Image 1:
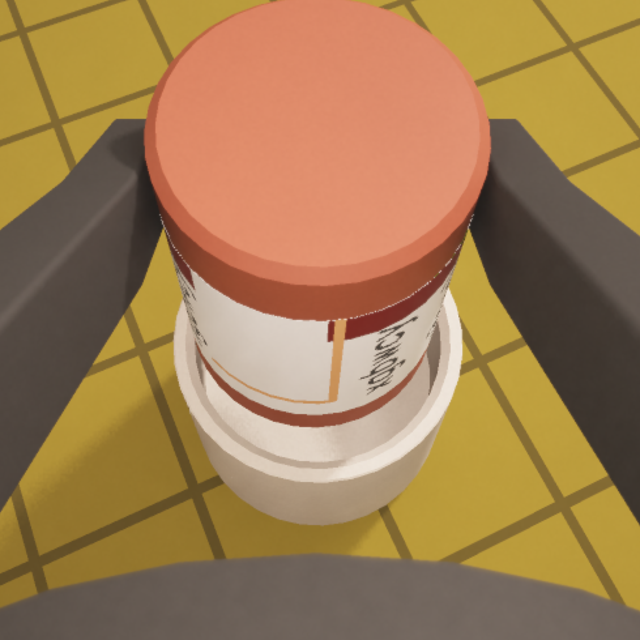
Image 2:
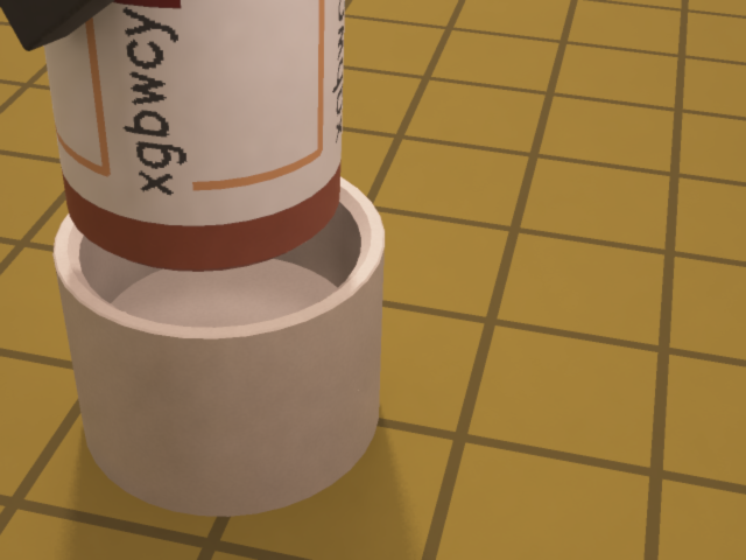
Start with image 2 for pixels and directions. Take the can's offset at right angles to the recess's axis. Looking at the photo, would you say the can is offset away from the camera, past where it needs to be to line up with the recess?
Yes

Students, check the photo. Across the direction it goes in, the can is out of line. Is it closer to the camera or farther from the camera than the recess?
Farther

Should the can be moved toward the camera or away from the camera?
toward the camera

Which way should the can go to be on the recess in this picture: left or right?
right
